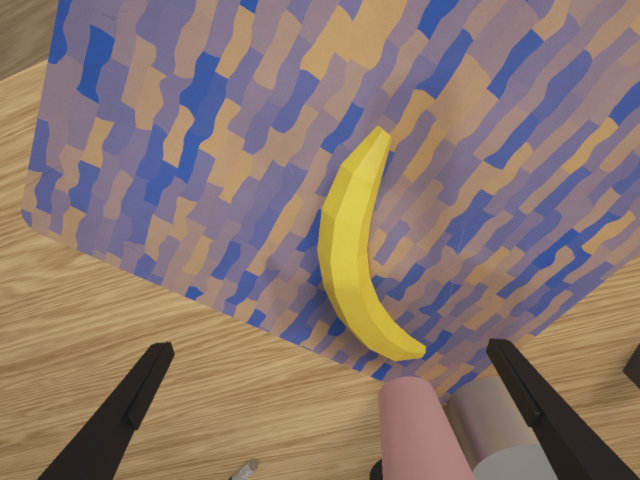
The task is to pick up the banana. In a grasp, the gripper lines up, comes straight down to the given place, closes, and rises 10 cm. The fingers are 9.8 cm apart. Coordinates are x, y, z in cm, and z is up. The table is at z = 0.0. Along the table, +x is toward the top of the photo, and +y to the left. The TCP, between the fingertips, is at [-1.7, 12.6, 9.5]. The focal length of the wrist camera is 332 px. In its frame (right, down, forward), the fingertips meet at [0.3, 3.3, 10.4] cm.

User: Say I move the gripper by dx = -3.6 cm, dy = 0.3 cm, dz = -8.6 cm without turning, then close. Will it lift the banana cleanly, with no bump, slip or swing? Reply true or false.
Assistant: true

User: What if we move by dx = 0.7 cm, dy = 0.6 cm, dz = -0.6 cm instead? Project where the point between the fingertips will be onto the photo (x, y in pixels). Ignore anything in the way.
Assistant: [310, 315]

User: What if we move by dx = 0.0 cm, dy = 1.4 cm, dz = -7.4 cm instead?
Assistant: [298, 235]

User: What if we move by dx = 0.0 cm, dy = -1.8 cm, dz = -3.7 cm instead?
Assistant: [370, 277]

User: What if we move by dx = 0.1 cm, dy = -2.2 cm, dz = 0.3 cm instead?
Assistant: [403, 352]

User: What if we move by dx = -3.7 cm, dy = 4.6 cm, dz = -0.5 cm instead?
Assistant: [207, 406]

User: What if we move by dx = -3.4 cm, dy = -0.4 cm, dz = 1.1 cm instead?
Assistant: [340, 444]

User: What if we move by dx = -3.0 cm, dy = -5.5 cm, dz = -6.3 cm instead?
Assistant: [431, 296]
